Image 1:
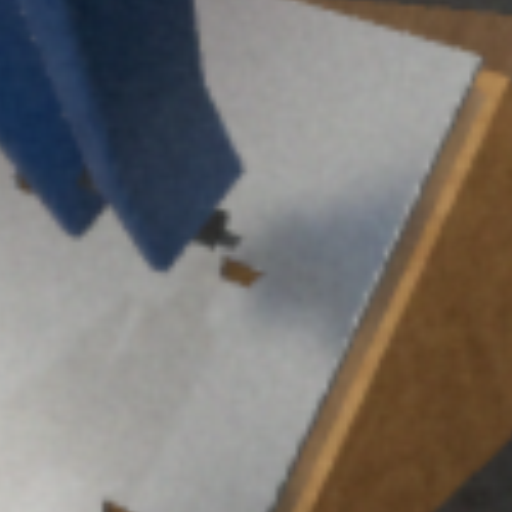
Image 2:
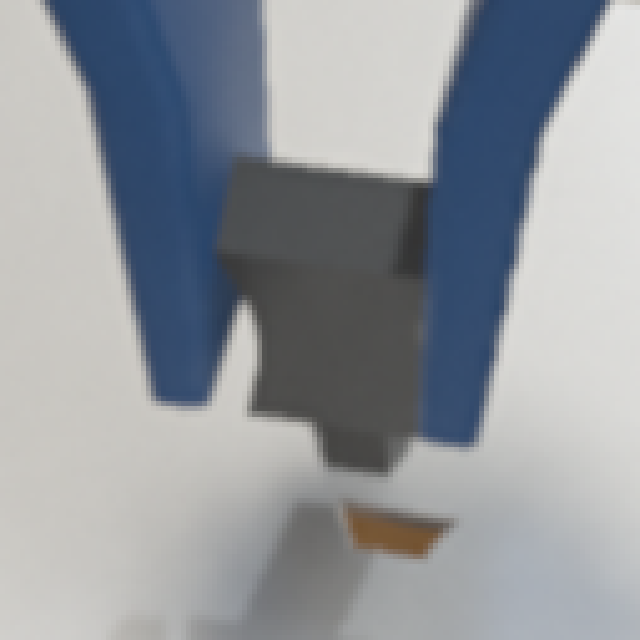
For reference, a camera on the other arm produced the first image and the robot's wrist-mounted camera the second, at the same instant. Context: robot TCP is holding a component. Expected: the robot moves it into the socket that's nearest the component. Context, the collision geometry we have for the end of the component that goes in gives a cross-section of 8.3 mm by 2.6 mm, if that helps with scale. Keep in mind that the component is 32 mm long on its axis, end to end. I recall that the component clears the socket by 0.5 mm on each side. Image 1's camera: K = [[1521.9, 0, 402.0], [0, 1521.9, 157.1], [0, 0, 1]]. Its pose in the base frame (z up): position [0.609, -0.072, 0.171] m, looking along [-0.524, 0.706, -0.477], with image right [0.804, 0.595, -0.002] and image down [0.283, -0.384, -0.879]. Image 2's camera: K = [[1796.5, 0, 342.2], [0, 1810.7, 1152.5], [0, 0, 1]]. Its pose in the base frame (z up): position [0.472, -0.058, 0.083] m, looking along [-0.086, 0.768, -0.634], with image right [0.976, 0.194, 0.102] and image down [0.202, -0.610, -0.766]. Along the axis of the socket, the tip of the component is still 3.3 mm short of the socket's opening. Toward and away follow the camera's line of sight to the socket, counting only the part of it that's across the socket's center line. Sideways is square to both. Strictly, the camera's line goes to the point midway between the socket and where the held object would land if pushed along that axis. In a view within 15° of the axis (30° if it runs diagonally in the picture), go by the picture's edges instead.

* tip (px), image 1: (223, 239)
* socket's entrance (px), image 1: (237, 273)
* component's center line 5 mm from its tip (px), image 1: (207, 230)
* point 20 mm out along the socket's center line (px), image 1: (174, 238)
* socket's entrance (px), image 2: (392, 532)
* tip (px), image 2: (359, 458)
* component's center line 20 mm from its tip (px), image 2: (344, 320)
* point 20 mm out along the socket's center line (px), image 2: (382, 407)
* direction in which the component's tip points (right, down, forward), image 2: [0.06, 0.11, 0.99]
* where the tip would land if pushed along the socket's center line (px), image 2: (361, 478)
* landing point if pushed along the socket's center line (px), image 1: (233, 245)
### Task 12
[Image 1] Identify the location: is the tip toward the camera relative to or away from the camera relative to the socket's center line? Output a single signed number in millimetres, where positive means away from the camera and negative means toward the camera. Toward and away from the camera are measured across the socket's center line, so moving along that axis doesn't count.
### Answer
3.9
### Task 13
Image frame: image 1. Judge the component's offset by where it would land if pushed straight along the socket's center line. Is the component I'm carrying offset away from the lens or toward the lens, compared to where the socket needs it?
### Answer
It's offset away from the lens.
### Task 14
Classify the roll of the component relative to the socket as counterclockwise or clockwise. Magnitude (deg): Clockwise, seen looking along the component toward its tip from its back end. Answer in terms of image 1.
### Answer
counterclockwise, 1.7°
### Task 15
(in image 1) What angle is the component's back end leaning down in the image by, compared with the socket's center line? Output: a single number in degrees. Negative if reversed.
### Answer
0.0
